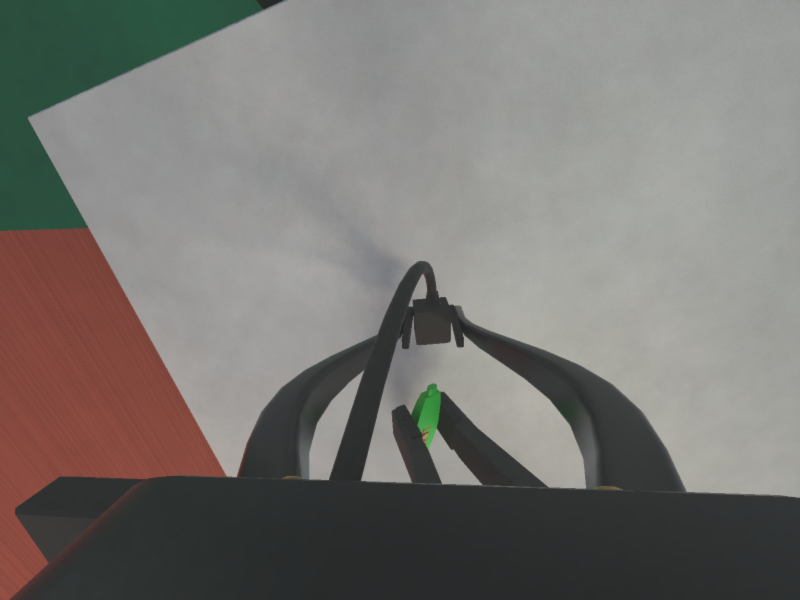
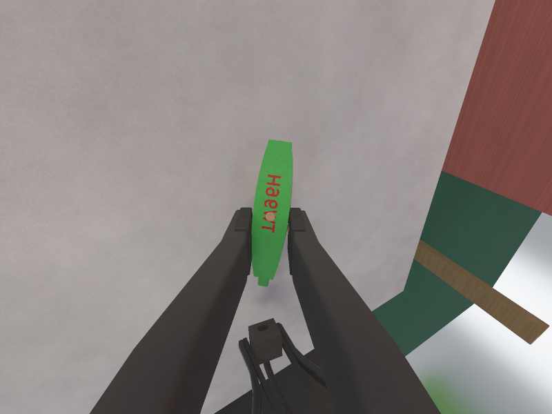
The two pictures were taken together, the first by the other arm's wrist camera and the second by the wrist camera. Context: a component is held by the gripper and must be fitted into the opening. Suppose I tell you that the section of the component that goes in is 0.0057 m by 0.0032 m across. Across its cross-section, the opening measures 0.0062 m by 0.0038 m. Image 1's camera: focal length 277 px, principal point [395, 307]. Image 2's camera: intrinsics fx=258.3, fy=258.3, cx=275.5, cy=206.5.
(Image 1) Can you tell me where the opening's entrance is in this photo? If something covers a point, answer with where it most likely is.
[433, 337]
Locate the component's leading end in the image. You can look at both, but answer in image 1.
[432, 386]
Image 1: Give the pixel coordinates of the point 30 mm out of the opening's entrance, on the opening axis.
[434, 383]
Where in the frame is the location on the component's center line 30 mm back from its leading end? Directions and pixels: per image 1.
[423, 421]
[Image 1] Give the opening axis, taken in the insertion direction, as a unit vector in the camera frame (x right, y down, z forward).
[-0.08, -0.87, -0.48]
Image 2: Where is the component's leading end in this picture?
[263, 284]
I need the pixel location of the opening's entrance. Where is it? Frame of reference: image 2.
[262, 327]
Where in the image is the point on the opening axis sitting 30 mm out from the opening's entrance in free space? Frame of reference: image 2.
[260, 284]
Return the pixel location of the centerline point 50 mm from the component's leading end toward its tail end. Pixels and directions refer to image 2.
[274, 189]
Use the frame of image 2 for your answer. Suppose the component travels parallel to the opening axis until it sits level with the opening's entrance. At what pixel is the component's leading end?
[265, 328]
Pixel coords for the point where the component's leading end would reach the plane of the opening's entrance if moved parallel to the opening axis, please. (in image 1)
[431, 339]
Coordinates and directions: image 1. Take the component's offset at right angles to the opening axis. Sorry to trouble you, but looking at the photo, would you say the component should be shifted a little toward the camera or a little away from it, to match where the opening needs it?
away
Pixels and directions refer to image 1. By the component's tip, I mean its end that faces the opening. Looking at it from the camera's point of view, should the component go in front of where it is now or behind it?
behind
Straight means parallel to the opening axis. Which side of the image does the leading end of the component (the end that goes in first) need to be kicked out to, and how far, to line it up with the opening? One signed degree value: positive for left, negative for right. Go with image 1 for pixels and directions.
11°
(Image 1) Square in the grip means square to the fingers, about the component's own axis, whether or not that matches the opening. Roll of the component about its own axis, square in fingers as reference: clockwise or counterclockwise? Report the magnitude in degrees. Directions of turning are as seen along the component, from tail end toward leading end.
Unclear from this view: probably between 17° clockwise and 11° counterclockwise. I'd look again from closer, or from another side.
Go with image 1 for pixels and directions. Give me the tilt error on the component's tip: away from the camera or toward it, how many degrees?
Toward the camera, 2°
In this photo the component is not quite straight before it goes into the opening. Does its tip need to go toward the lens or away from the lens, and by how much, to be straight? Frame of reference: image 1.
Away from the lens, 2°
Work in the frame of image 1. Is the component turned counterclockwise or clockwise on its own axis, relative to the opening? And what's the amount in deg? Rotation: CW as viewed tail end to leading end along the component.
Hard to tell from this view: somewhere between 49° clockwise and 20° clockwise. I'd look again from closer, or from another side.
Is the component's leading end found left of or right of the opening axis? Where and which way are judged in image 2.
Right
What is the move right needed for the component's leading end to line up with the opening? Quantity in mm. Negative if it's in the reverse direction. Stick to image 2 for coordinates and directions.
-1.4
